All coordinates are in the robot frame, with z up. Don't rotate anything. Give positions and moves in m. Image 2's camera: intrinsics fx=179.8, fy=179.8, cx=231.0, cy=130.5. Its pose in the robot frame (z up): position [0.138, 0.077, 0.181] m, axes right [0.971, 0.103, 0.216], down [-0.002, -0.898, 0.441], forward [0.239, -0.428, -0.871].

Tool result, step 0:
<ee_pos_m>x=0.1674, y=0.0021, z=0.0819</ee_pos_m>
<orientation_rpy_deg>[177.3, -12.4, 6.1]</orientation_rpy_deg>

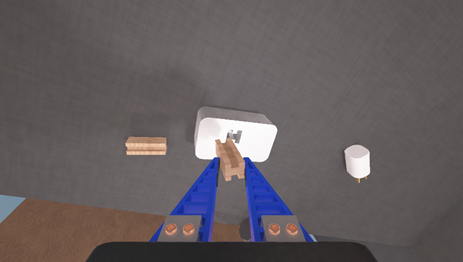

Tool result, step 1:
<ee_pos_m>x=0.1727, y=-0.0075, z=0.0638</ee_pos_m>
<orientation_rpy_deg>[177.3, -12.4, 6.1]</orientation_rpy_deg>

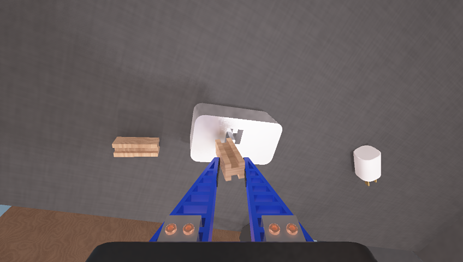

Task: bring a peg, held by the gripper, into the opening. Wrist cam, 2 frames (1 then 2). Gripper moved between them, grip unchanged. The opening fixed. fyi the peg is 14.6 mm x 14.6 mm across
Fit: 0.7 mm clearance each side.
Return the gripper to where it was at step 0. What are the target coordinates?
x=0.1674, y=0.0021, z=0.0819

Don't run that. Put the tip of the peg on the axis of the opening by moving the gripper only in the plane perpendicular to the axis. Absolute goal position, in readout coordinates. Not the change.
x=0.1838, y=-0.0019, z=0.0638

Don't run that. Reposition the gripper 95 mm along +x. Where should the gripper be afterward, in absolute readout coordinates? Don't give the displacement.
x=0.2677, y=-0.0075, z=0.0638
